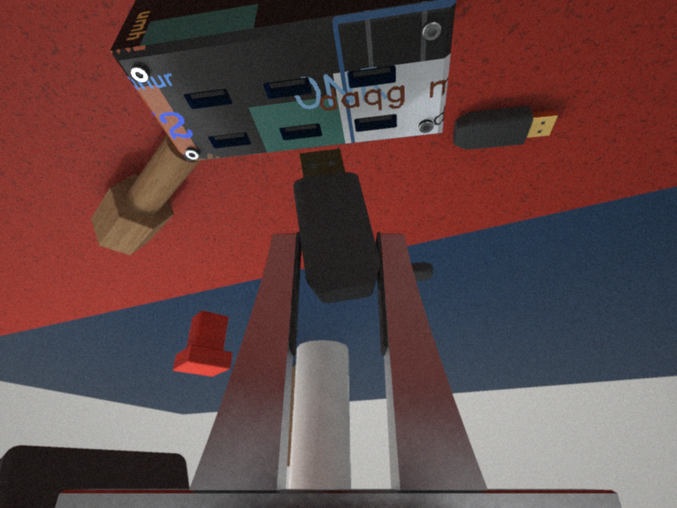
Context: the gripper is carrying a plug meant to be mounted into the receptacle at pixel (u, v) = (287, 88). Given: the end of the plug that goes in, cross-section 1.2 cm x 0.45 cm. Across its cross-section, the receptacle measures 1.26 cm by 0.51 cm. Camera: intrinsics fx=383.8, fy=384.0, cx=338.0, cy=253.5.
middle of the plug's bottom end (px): (320, 155)
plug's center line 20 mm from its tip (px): (330, 208)
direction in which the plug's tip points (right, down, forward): [-0.17, -0.84, 0.51]
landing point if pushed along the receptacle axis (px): (320, 135)
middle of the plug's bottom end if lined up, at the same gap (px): (285, 110)

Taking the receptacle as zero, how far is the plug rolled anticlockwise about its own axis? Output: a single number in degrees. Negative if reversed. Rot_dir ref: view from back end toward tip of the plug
-9

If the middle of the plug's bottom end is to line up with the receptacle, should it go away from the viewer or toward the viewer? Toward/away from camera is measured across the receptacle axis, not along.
toward

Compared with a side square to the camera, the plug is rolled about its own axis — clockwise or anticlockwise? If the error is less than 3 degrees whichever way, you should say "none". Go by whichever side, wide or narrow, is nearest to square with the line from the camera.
clockwise

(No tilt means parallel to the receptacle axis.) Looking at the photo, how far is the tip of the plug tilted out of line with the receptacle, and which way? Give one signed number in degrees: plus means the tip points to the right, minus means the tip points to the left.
-9°

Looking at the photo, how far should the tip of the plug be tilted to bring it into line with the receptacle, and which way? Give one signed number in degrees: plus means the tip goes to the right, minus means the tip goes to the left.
9°

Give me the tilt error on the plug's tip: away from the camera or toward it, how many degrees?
Away from the camera, 2°

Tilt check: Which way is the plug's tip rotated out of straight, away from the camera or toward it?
The tip is rotated 2° away from the camera.
